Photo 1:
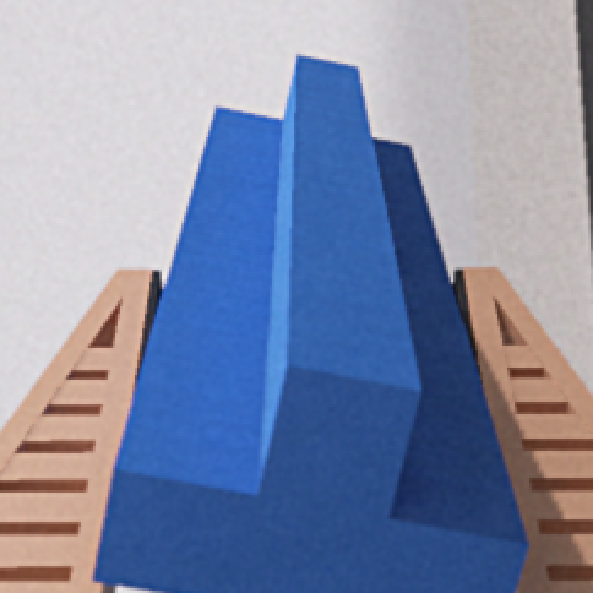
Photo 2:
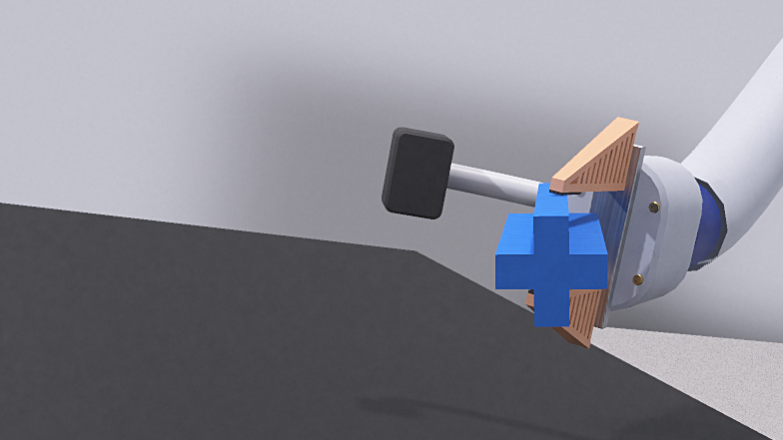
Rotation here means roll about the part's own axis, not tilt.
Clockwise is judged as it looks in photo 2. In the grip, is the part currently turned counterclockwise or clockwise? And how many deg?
counterclockwise, 12°
